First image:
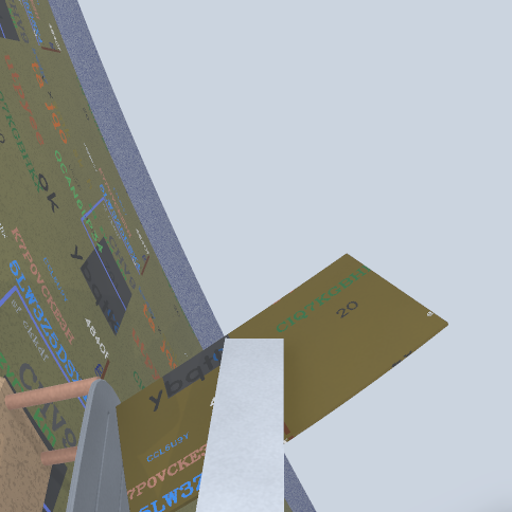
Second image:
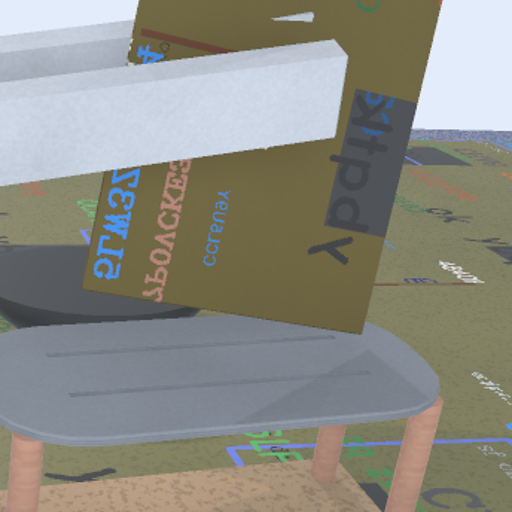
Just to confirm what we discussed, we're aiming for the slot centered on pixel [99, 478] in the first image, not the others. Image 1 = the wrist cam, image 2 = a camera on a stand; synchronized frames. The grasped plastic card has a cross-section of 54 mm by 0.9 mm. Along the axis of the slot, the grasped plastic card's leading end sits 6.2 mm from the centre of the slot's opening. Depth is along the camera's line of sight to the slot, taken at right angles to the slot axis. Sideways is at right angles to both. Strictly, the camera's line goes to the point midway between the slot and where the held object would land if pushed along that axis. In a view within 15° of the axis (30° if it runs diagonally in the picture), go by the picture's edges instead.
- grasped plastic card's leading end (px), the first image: (123, 461)
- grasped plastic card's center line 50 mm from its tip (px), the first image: (279, 362)
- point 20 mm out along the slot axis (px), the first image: (171, 464)
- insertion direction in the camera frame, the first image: [-0.96, 0.26, -0.08]
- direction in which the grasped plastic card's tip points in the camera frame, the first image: [-0.82, 0.54, -0.17]
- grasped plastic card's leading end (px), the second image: (226, 313)
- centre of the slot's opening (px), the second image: (196, 345)
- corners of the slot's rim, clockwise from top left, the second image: (50, 353), (327, 335), (331, 338), (52, 357)
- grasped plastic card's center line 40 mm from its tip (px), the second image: (278, 81)
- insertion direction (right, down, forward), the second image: [-0.10, 0.88, 0.47]
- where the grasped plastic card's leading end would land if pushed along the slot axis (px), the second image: (221, 344)
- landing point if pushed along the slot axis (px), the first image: (101, 465)

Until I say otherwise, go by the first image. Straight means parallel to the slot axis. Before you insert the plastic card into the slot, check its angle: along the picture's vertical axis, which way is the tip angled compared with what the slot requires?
Down

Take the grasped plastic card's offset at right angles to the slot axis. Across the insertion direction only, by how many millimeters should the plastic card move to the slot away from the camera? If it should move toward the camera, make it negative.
-4 mm

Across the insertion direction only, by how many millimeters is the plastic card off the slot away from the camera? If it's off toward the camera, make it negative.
+4 mm

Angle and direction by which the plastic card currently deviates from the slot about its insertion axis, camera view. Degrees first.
2° clockwise
